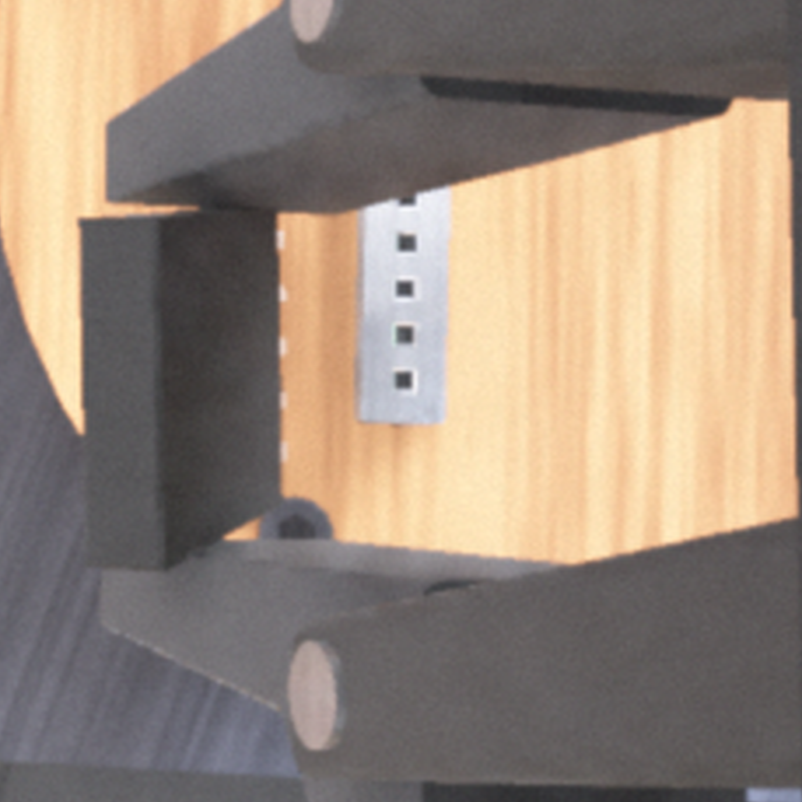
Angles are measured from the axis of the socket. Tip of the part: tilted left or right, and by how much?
Right by 18°
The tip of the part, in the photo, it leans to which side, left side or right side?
right
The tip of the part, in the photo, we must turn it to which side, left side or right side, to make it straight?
left
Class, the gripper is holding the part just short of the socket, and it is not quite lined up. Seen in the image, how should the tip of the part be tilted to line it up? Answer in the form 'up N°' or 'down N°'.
down 8°
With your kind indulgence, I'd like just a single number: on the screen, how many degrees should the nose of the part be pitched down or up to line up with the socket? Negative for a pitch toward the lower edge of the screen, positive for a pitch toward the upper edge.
-8°
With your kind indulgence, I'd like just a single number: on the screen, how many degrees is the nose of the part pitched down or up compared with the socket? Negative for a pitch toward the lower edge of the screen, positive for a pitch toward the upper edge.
+8°
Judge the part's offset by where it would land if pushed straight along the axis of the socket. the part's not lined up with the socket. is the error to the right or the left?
to the left
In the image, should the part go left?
No
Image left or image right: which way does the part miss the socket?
Image left
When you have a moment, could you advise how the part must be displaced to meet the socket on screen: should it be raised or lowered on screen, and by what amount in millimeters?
Raised, 5 mm
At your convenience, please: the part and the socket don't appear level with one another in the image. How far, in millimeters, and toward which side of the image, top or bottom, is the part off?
Toward the bottom, 5 mm
